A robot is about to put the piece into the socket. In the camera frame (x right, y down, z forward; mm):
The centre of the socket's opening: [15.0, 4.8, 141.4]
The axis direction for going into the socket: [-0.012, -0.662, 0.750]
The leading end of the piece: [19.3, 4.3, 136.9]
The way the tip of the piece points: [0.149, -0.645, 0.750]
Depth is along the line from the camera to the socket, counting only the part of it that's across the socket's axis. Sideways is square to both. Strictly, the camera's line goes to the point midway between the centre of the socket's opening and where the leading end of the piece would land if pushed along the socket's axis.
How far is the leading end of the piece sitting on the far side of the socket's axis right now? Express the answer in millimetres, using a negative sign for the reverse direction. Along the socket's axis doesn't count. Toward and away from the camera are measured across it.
-2
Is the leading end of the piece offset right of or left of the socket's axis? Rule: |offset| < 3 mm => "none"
Right
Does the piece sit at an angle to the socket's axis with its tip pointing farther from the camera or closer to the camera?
Farther
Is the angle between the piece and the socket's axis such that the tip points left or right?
Right
